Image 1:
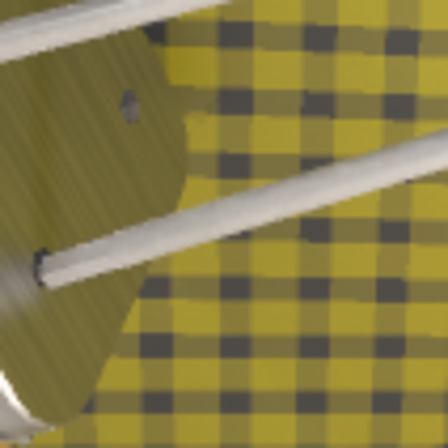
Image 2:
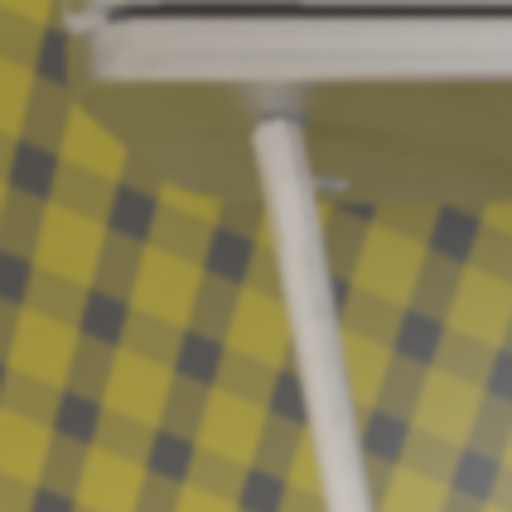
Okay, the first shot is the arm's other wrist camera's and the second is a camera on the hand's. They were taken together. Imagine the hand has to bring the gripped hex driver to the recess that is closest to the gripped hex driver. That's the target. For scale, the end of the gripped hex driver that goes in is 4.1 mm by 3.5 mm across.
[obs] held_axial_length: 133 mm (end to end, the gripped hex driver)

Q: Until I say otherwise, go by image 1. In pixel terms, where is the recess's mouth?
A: [43, 267]
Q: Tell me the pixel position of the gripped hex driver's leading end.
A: [51, 270]
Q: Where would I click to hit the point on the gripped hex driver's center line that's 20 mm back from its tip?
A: [191, 227]
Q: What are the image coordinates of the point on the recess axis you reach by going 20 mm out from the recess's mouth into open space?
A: [214, 220]
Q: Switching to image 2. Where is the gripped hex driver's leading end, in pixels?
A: [276, 127]
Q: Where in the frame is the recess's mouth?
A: [284, 119]
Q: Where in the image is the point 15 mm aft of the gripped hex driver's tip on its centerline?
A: [311, 311]
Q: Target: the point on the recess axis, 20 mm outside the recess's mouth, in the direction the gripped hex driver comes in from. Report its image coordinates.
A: [296, 376]
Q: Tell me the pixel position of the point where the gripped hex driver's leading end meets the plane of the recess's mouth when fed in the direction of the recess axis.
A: [275, 119]
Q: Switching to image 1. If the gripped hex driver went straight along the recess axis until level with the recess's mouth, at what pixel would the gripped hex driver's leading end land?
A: [46, 272]
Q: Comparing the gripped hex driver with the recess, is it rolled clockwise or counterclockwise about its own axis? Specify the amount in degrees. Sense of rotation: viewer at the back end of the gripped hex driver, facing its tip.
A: Unclear from this view: somewhere between 18 degrees clockwise and 29 degrees counterclockwise. A closer look or another angle would help.
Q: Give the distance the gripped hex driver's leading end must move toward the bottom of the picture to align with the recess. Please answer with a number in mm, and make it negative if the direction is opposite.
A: -0.6
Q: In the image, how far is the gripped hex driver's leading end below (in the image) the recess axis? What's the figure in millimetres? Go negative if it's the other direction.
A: 0.6
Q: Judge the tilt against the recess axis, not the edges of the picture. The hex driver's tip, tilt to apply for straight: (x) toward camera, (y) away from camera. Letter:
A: x
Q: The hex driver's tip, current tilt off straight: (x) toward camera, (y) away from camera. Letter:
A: y
